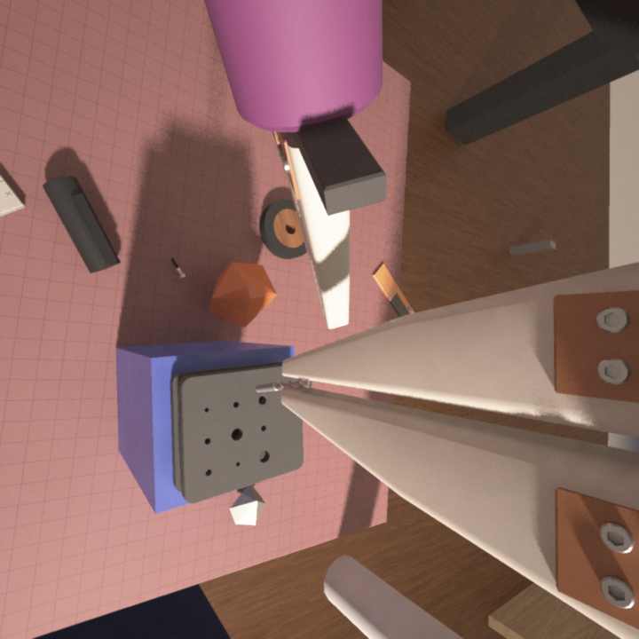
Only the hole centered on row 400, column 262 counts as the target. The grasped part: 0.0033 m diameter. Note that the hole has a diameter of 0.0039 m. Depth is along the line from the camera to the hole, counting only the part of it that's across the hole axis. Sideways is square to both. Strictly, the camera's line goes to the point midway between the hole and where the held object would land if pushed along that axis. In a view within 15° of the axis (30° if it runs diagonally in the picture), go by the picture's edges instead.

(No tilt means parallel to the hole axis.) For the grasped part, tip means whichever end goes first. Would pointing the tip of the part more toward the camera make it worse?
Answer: No
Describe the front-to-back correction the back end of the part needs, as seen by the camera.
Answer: Leaning away from the camera
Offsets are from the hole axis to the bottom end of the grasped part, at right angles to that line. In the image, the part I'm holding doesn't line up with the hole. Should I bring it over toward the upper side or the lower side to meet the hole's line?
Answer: lower
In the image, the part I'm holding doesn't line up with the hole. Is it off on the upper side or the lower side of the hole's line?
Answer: upper
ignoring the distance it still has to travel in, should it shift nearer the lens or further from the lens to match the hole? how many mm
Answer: further from the lens, 8 mm
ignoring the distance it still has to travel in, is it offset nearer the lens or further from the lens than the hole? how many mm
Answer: nearer the lens, 8 mm
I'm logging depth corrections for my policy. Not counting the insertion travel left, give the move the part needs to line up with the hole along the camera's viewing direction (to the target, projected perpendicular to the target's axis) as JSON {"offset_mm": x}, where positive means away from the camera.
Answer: {"offset_mm": 8}
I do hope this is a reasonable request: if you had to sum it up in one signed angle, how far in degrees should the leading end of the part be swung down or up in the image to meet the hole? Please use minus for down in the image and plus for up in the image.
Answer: +6°
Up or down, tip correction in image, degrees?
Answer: Up 6°
